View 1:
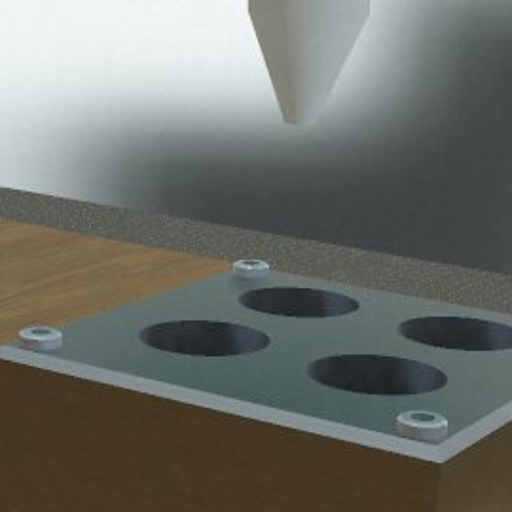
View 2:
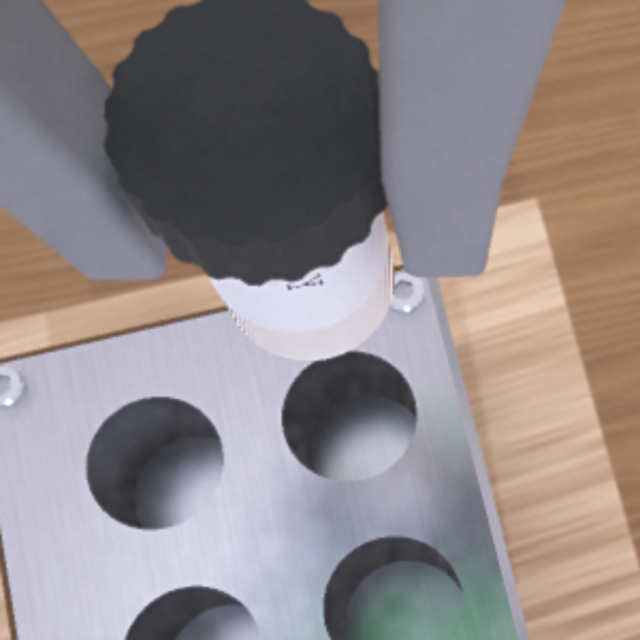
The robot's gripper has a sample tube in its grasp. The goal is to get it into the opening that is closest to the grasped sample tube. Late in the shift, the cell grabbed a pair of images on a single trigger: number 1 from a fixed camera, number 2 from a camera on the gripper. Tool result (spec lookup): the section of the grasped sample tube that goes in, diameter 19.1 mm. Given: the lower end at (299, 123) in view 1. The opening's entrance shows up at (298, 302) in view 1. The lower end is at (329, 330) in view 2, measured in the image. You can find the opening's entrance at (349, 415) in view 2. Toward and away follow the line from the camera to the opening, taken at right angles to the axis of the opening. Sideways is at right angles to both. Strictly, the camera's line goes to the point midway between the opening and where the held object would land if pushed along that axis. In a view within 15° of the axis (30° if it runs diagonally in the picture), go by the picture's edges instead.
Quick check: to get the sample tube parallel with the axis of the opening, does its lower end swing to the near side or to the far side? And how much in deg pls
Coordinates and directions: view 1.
1 deg to the far side
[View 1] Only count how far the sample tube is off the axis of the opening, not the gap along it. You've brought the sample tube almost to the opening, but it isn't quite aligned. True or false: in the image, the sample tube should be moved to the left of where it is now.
False
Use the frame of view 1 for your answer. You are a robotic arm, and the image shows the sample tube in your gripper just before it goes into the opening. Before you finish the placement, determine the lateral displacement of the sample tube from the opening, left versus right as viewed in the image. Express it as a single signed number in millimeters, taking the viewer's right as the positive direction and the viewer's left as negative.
-1.8 mm
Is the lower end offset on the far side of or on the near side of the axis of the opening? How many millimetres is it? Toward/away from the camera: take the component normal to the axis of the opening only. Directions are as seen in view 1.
3.1 mm to the far side
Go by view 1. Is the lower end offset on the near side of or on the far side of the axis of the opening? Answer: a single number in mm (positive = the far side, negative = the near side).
3.1
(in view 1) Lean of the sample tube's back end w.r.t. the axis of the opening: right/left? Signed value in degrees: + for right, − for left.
0
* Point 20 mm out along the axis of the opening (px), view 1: (307, 180)
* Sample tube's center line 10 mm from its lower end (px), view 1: (304, 59)
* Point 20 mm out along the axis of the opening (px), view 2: (330, 376)
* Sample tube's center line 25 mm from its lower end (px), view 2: (300, 253)
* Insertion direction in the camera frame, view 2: [-0.02, 0.24, 0.97]
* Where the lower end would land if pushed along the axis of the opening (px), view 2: (357, 392)
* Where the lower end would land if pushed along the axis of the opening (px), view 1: (287, 296)
